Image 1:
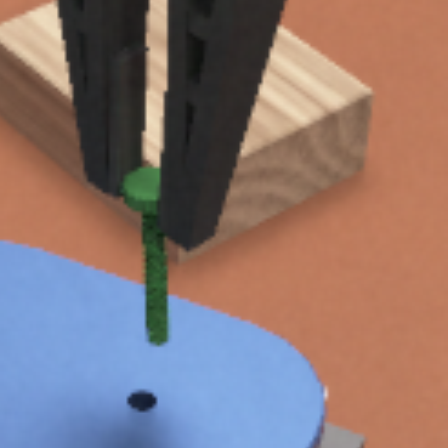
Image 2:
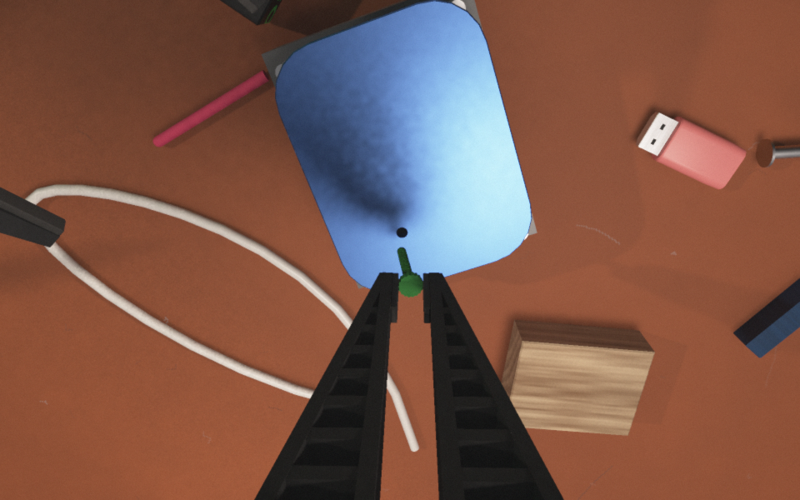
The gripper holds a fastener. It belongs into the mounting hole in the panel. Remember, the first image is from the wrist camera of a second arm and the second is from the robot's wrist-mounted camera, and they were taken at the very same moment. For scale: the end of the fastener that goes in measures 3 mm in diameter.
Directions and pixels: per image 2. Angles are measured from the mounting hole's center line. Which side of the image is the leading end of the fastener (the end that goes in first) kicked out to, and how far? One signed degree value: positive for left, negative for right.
6°
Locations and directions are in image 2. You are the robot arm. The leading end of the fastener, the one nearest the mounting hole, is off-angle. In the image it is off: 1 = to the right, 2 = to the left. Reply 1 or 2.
2
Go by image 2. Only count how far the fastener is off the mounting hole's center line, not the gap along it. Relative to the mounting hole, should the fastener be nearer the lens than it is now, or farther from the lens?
Nearer
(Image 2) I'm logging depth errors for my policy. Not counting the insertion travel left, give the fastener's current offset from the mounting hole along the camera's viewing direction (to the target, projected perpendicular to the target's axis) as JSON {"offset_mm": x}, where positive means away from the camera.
{"offset_mm": 2.3}
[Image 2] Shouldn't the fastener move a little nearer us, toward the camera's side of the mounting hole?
Yes
